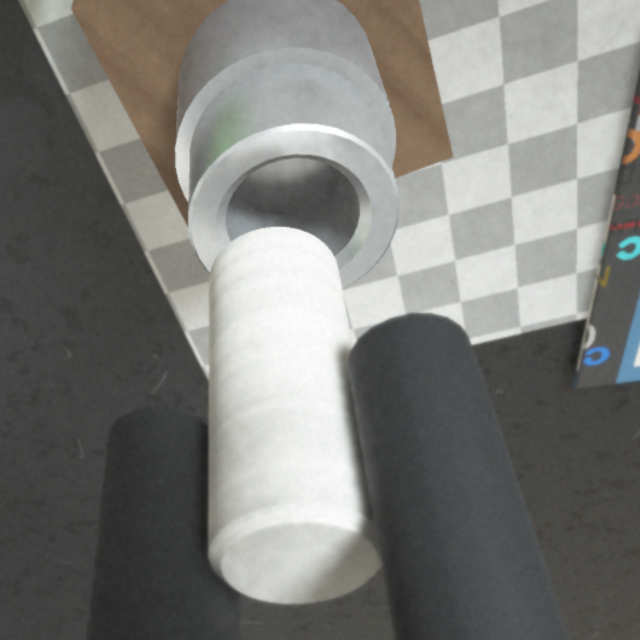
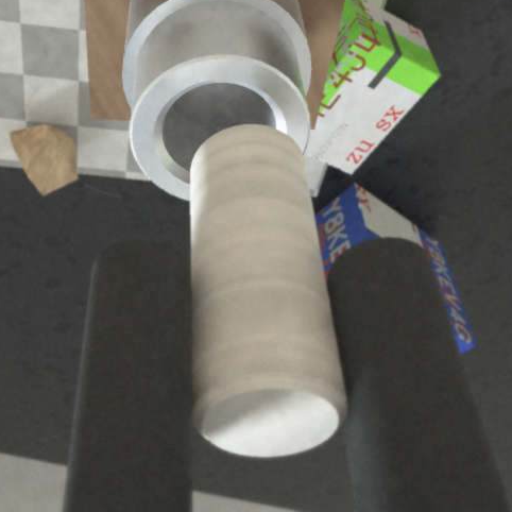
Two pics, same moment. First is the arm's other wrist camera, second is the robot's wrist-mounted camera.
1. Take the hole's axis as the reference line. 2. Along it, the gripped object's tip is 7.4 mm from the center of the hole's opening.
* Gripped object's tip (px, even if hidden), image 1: (272, 276)
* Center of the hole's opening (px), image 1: (293, 224)
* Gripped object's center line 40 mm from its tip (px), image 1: (298, 562)
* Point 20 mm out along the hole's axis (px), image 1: (306, 332)
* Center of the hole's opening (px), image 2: (219, 138)
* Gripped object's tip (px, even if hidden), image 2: (246, 166)
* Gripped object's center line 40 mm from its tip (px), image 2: (269, 421)
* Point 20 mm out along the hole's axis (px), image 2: (224, 233)
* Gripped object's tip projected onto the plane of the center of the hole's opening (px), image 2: (243, 134)
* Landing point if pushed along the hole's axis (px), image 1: (269, 239)
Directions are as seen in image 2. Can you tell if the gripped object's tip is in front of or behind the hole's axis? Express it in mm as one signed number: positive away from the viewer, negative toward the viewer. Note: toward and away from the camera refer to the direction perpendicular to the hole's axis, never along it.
-0.3
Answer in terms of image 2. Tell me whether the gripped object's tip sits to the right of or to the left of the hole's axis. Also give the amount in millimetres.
Right, 3.6 mm
